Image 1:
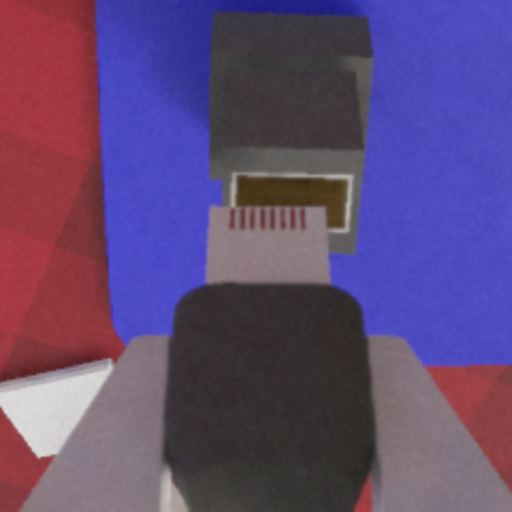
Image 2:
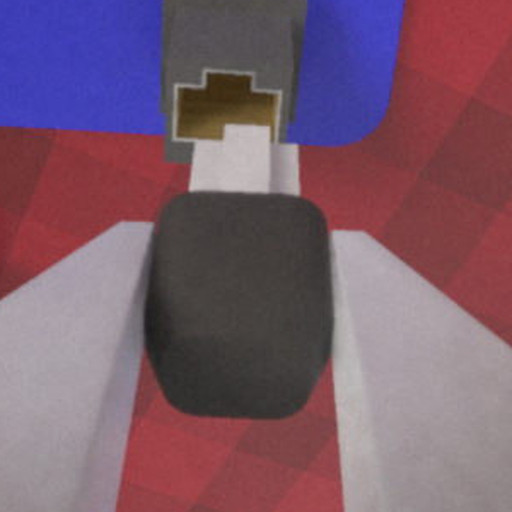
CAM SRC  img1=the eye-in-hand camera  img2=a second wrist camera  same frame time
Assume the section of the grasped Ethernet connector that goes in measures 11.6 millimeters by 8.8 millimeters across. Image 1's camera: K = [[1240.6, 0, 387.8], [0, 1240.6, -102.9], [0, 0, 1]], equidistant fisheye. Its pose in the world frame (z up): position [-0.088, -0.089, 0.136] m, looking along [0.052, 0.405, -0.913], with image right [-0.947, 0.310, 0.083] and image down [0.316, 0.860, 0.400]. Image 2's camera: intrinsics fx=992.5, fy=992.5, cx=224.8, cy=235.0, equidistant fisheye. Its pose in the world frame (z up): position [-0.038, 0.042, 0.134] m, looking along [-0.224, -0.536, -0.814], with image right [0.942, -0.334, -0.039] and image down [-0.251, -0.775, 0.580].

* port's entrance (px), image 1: (291, 202)
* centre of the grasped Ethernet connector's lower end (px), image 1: (267, 230)
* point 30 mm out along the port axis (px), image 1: (298, 404)
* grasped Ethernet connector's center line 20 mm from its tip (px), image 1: (268, 368)
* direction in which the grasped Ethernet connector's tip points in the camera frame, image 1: [-0.08, -0.40, 0.91]
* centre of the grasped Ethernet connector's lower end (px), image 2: (245, 165)
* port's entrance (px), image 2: (226, 115)
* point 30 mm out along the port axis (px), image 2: (214, 265)
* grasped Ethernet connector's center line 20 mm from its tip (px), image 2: (241, 271)
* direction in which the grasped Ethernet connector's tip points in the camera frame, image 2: [0.04, -0.58, 0.81]
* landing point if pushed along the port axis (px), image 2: (246, 133)
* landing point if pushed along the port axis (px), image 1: (267, 185)

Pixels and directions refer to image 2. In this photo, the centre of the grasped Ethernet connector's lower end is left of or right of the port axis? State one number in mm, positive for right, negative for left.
+2.6

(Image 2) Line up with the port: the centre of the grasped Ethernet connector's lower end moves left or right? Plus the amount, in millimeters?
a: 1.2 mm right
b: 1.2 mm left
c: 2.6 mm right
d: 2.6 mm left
d

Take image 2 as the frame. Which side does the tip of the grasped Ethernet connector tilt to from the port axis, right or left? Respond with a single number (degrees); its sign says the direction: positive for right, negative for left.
0.0

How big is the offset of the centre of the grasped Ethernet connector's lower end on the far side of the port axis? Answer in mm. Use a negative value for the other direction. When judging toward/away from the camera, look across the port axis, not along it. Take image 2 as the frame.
+2.3

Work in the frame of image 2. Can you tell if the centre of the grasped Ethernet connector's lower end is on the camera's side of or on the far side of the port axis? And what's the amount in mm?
2.3 mm to the far side
